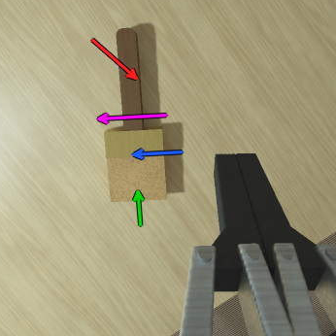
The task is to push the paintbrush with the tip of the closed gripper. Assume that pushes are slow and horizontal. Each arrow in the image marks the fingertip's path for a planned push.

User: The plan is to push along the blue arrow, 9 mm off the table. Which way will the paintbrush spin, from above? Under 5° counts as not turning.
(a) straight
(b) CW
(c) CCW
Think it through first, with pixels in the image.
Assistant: The push goes from (181, 152) to (134, 154).
In the image, it goes mostly left.
The center of mass is at (134, 135).
The push's line passes below the center of mass.
Pushing left, below the center of mass, turns it clockwise.
Answer: b
